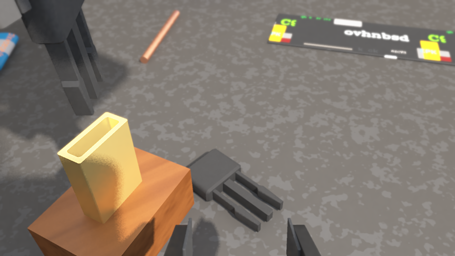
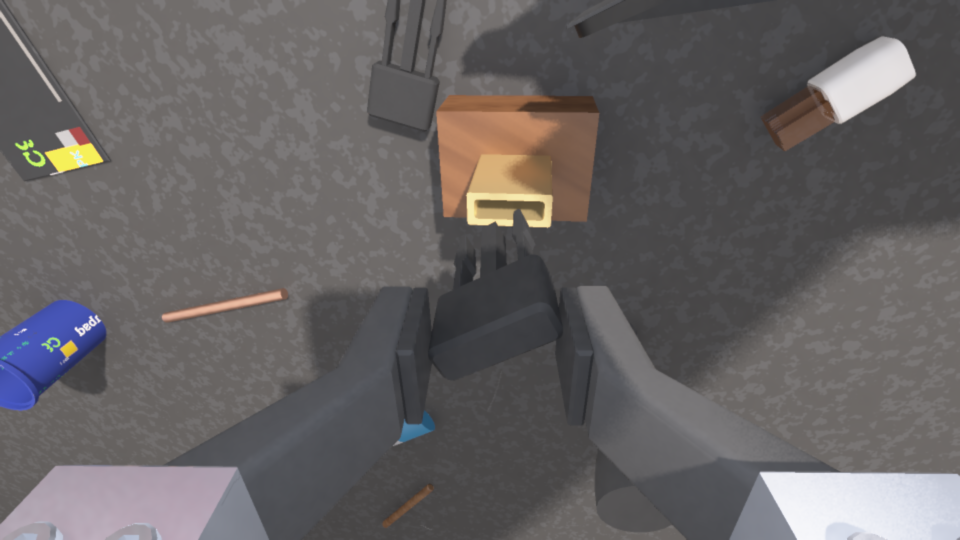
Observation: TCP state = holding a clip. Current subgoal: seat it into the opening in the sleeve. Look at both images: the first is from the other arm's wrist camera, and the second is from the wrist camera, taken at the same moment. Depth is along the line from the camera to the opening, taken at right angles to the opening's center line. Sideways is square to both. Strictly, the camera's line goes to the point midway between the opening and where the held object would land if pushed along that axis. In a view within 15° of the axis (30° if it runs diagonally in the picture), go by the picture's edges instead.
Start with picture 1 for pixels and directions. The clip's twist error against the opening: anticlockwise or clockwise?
The twist error is anticlockwise.
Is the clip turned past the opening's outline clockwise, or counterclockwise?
counterclockwise
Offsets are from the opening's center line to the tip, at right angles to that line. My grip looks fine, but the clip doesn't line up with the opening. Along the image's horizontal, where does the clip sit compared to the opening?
To the right of it.
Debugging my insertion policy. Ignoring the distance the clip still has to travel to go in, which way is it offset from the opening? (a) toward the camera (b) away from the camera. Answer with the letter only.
b
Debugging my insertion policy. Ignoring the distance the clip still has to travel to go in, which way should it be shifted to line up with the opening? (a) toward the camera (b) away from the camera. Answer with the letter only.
a
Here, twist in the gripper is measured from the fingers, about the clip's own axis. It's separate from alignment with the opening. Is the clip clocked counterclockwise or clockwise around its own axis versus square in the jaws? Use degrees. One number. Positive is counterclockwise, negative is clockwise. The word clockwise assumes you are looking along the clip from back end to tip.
+28
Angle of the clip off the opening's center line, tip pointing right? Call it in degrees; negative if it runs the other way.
+3
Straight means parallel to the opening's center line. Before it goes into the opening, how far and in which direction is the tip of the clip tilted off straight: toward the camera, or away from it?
5° away from the camera
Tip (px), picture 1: (90, 95)
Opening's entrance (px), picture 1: (93, 136)
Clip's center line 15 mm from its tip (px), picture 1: (74, 53)
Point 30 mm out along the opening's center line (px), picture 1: (65, 51)
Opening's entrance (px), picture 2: (509, 210)
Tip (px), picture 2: (493, 231)
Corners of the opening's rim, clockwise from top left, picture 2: (473, 199), (545, 201), (543, 221), (474, 218)
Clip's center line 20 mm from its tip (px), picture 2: (494, 275)
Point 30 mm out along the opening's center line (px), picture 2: (499, 272)
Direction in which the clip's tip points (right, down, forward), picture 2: [0.02, -0.50, 0.86]
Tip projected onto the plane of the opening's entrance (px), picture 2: (498, 206)
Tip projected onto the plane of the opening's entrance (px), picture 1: (102, 131)
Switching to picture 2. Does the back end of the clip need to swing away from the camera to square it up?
Yes
